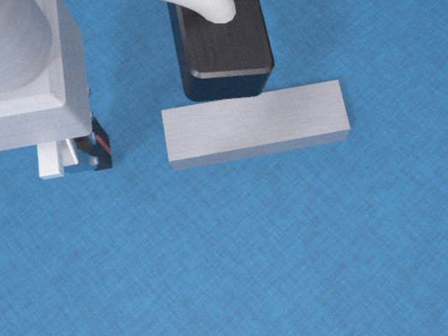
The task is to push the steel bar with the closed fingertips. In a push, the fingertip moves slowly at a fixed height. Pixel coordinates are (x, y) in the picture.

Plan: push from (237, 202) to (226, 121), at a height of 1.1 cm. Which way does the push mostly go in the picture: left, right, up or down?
up

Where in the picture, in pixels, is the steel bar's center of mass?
(255, 125)

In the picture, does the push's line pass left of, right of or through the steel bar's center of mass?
Left of it

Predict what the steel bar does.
It slides, and turns clockwise by about 30° (seen from above).
